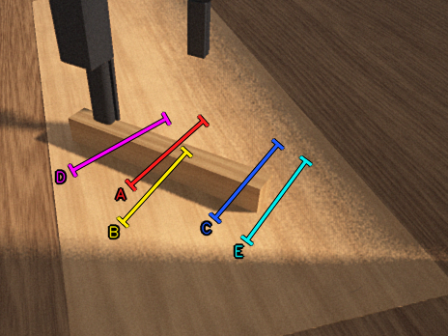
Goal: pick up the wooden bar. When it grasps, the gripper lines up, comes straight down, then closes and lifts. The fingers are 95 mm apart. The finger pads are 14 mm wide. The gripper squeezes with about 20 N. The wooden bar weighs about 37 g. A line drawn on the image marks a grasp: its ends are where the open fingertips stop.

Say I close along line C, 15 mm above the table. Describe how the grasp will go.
It's held firmly, and lifts cleanly.
